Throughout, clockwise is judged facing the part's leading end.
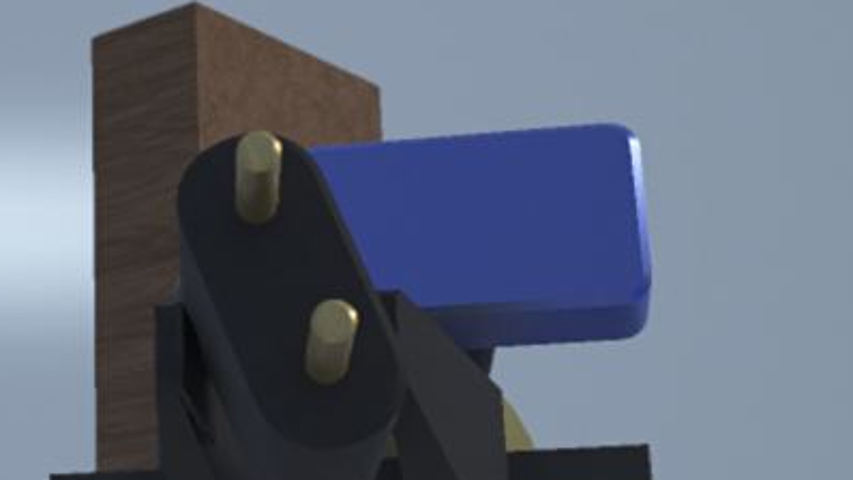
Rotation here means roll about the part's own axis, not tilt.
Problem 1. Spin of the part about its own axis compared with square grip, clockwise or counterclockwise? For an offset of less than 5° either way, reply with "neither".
counterclockwise
